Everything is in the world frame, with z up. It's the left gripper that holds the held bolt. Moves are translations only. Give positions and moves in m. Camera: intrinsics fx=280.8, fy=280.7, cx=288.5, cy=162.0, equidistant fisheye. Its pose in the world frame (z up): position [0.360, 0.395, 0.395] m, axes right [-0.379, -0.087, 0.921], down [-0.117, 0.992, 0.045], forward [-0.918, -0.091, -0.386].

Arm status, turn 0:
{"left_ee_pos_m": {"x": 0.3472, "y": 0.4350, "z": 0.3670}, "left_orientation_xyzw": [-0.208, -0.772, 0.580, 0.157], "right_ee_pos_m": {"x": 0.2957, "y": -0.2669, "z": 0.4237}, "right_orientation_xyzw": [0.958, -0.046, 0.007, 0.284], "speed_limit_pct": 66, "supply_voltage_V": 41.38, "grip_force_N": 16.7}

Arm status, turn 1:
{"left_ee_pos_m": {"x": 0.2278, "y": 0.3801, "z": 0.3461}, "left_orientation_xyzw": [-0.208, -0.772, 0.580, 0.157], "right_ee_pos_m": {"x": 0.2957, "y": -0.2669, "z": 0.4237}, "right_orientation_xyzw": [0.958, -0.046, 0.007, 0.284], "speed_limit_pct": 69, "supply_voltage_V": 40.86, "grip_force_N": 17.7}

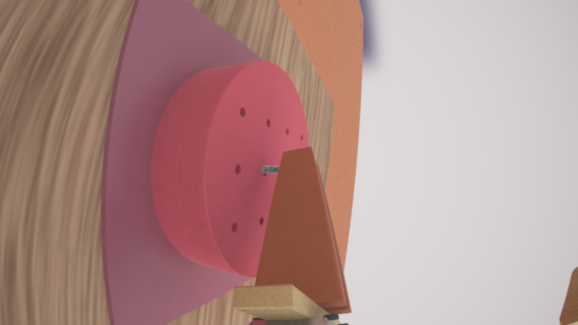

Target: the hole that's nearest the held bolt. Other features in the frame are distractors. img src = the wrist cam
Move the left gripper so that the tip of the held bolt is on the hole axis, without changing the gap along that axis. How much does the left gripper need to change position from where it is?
{"x": -0.0019, "y": 0.0011, "z": 0.0000}
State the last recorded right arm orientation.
[0.958, -0.046, 0.007, 0.284]
